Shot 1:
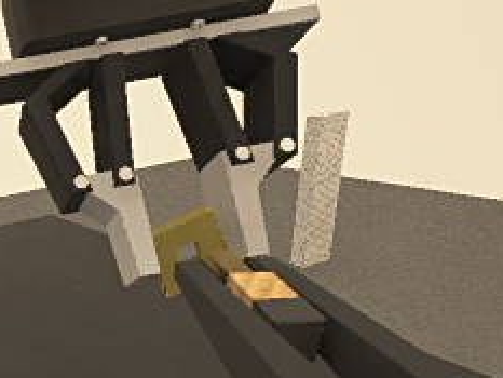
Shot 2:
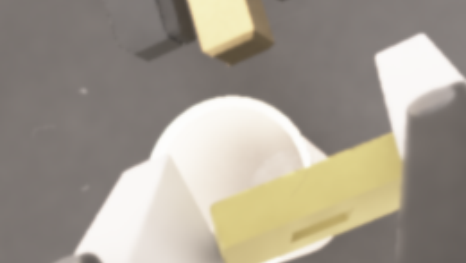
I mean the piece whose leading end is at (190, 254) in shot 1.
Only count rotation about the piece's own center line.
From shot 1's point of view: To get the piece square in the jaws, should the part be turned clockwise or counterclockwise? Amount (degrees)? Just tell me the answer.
clockwise, 17°

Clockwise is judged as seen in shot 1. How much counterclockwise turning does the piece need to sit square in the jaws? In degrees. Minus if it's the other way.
-17
